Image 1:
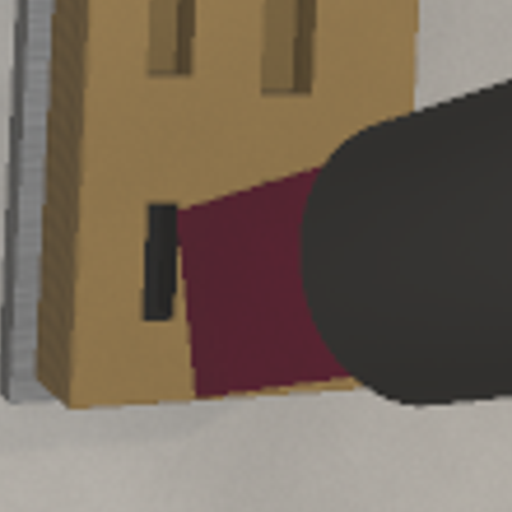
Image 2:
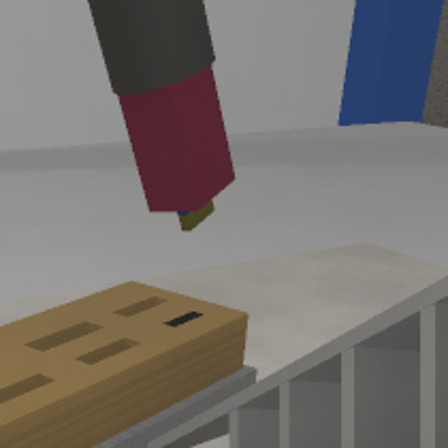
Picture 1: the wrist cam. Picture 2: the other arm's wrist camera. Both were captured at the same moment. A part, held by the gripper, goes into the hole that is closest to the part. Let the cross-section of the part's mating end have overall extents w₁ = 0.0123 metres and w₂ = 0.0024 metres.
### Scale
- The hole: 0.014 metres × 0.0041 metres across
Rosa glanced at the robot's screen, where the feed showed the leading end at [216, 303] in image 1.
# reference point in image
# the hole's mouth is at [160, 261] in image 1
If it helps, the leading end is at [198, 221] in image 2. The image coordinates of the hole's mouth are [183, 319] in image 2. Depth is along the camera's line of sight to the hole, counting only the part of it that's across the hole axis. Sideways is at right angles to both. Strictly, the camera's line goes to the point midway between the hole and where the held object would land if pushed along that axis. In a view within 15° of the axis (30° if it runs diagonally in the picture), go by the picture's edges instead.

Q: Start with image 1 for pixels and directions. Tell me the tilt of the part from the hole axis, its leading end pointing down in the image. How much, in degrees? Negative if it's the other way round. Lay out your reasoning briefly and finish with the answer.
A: Leading end at [216, 303]
50 mm back along its center line: [506, 240]
If it were straight, that would be at [422, 416]
The difference has a component of 195.9 px up in the image
At about 12.38 px/mm, that's 195.9 / 12.38 = 15.8 mm
Its back end leans asin(15.8 / 50) = 18° that way, so its leading end points down in the image
Answer: 18
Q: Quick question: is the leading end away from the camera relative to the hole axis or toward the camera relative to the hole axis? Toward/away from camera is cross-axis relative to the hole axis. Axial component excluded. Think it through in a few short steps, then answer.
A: Image 1: leading end at [216, 303], hole at [160, 261]
Image 2: leading end at [198, 221], hole at [183, 319]
Let g be the gap along the axis, d the offset away from image 1's camera, and s the offset downward in image 1
s ≈ 1.2 mm
In image 1 it looks 7.2 mm out along the axis: 0.34 g + 0.94 d - 0.01 s = 7.2
In image 2 it looks 25.2 mm out along the axis: 0.94 g + 0.3 d + 0.15 s = 25.2
Solving: g = 27.3 mm, d = -2.2 mm
Answer: toward
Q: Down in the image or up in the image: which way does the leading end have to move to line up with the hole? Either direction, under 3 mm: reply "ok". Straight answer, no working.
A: ok
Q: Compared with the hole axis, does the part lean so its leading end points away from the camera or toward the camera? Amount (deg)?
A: toward, 1 degree
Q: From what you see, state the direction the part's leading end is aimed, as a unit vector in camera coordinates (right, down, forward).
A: [-0.59, 0.26, 0.76]
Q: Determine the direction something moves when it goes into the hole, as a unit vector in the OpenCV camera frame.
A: [-0.46, 0.00, 0.89]
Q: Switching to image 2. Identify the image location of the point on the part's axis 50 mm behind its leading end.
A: [149, 15]
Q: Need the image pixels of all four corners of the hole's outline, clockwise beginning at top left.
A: [162, 323], [192, 311], [204, 314], [174, 327]
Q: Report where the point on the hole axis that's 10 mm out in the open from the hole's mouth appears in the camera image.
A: [186, 283]
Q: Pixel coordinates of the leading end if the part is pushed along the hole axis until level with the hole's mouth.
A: [191, 321]
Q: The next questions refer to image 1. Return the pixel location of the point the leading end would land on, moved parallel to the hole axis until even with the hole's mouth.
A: [140, 262]
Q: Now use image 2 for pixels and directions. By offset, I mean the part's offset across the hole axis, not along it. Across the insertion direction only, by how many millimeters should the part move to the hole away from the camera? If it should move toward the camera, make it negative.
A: +1.5 mm
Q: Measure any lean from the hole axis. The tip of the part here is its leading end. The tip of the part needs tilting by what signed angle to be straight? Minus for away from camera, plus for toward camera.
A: +8°
